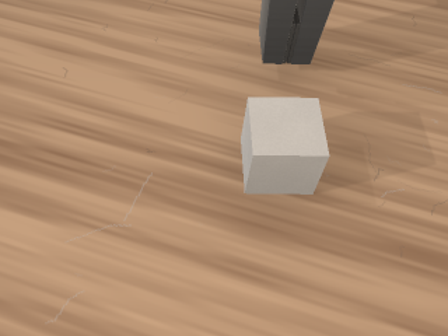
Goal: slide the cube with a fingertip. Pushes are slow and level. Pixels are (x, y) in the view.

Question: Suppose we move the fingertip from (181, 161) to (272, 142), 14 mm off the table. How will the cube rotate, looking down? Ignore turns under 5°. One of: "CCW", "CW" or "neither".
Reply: neither
